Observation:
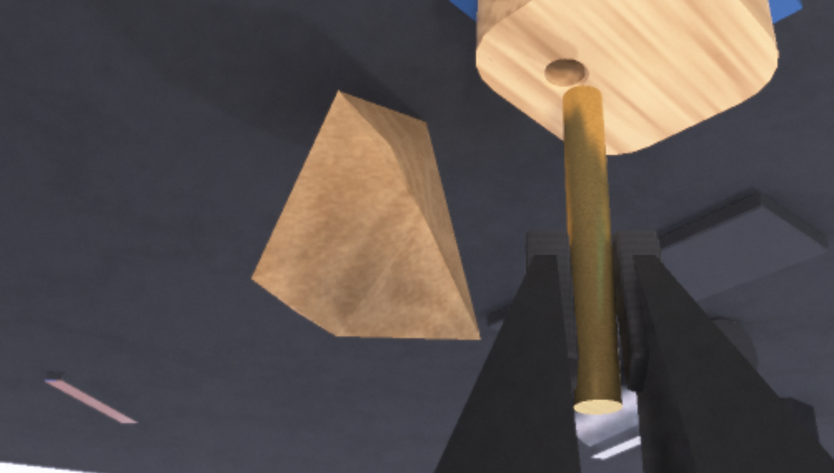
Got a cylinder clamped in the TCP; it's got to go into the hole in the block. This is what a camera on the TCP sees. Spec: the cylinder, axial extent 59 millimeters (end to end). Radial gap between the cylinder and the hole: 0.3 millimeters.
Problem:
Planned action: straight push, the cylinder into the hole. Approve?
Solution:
No. Shift the cylinder 3 mm left and 2 mm farther from the camera. Then push it straight in.
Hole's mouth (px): [564, 75]
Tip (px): [582, 98]
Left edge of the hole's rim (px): [544, 76]
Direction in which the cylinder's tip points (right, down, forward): [0.00, -0.90, 0.44]
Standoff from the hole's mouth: 8 mm
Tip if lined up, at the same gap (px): [566, 106]
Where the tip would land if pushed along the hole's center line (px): [580, 66]
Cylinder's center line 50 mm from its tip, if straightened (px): [595, 352]
